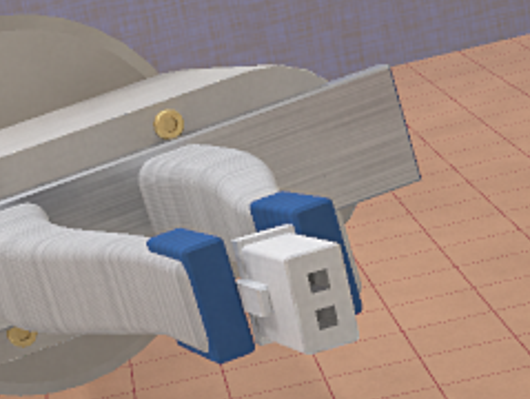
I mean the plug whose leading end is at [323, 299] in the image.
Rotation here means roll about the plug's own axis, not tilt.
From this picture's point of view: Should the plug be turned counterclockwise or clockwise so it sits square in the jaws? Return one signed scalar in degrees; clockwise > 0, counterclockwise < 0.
-4
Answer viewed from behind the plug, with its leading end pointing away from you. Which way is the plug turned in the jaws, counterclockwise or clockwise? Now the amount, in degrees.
Counterclockwise, 4°
